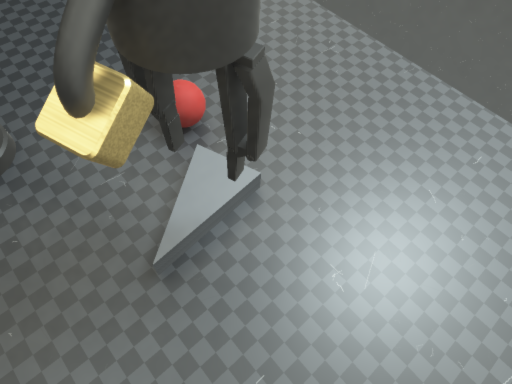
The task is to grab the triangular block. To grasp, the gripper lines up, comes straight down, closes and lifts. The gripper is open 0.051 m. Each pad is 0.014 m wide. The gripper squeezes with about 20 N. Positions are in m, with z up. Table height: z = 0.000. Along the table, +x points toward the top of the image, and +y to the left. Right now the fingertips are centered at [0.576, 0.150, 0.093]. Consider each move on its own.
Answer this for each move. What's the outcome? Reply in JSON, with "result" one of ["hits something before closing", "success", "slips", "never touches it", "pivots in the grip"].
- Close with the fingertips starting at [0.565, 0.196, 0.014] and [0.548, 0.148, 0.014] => {"result": "success"}
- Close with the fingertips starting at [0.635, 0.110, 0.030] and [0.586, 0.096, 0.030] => {"result": "never touches it"}
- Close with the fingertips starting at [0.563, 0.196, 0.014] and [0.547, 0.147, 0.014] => {"result": "success"}
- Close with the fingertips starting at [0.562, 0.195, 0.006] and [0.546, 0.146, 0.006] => {"result": "success"}
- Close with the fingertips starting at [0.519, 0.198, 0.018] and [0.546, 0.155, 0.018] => {"result": "hits something before closing"}
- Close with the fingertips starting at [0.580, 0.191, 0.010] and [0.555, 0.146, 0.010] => {"result": "success"}
